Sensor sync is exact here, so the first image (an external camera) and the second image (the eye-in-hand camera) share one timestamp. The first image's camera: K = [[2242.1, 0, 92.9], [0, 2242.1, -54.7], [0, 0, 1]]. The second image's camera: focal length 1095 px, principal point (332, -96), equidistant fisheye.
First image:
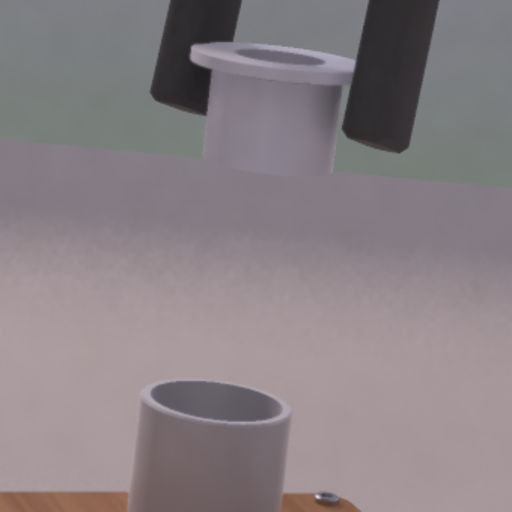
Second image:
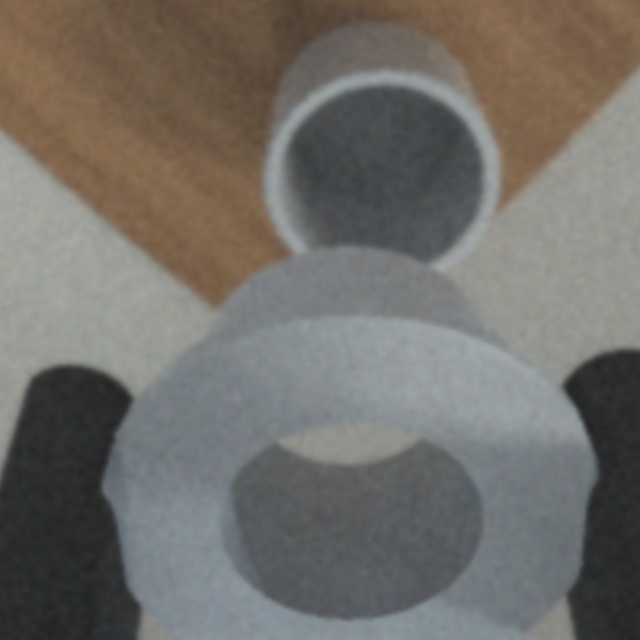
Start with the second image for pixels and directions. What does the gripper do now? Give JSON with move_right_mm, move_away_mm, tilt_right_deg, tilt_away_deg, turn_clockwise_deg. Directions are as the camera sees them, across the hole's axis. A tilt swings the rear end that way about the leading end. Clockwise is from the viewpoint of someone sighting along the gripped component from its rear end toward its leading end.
{"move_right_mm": 4.4, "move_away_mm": 0.5, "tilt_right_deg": 0, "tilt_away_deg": 0, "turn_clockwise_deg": 0}
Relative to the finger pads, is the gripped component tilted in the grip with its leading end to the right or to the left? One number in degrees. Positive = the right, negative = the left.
0
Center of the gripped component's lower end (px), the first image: (267, 162)
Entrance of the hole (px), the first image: (216, 400)
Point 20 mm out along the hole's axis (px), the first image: (229, 286)
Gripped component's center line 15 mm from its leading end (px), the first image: (277, 74)
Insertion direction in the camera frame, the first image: [-0.11, 0.99, 0.09]
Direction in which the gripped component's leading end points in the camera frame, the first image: [-0.11, 0.99, 0.09]
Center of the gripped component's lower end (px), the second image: (347, 379)
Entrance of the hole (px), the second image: (382, 183)
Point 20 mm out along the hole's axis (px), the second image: (392, 258)
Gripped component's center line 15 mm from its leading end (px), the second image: (351, 499)
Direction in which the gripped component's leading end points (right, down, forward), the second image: [0.00, -0.11, 0.99]
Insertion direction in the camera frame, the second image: [0.00, -0.11, 0.99]
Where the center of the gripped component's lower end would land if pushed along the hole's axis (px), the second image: (342, 182)
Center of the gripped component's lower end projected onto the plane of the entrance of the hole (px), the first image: (239, 407)
